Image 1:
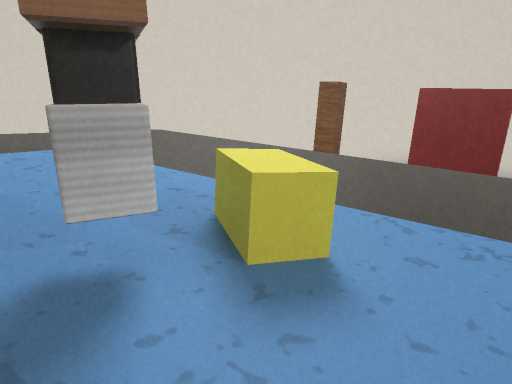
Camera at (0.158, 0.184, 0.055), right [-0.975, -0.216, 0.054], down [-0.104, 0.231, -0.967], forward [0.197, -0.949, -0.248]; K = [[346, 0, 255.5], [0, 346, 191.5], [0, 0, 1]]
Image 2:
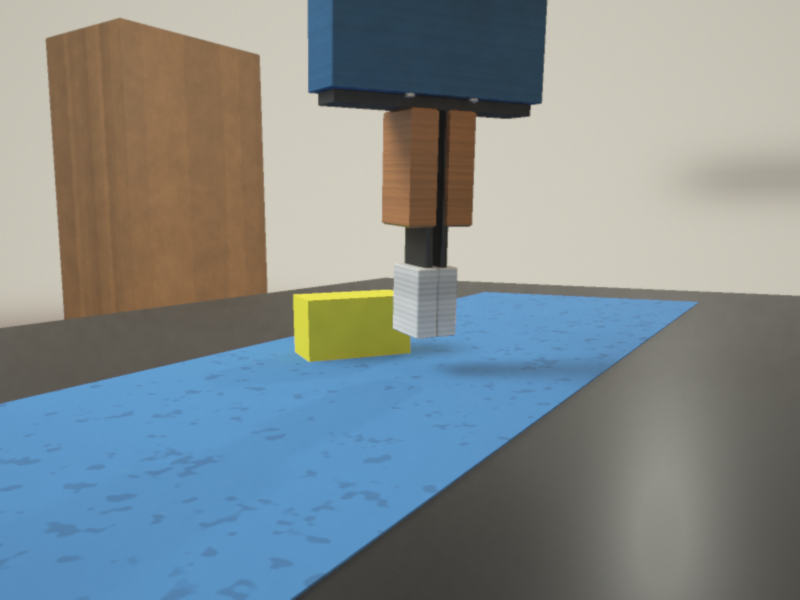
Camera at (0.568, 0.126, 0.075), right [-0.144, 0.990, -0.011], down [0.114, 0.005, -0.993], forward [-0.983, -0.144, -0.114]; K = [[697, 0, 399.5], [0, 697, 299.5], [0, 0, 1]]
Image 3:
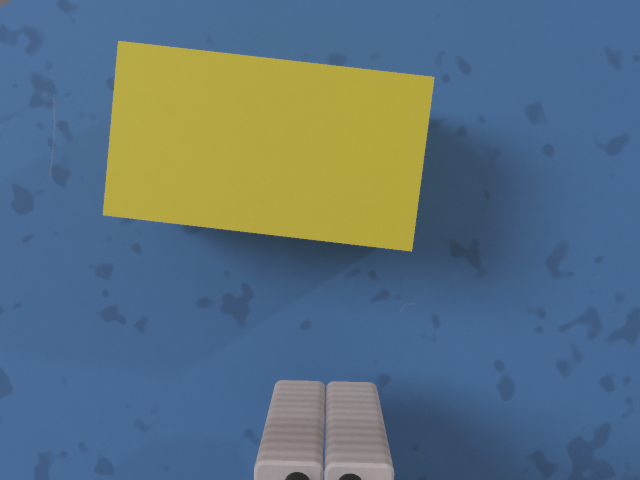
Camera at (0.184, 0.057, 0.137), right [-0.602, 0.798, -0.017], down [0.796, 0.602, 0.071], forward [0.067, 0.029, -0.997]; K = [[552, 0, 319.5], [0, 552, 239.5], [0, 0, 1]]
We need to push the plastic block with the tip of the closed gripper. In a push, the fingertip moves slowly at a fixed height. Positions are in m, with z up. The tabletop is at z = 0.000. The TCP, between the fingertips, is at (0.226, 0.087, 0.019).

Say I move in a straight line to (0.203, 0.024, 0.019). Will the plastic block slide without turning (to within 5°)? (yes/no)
no
